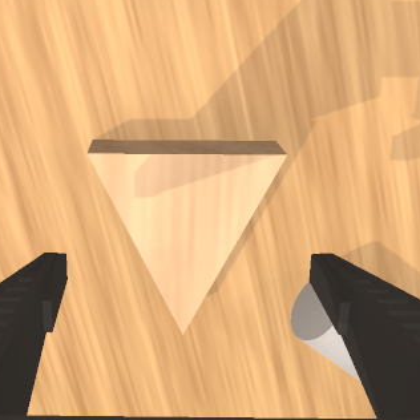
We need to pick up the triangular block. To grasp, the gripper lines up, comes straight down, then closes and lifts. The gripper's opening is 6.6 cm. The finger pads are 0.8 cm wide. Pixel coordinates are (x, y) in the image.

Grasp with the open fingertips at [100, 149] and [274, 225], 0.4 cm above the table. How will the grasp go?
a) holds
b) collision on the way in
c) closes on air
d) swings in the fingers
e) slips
b
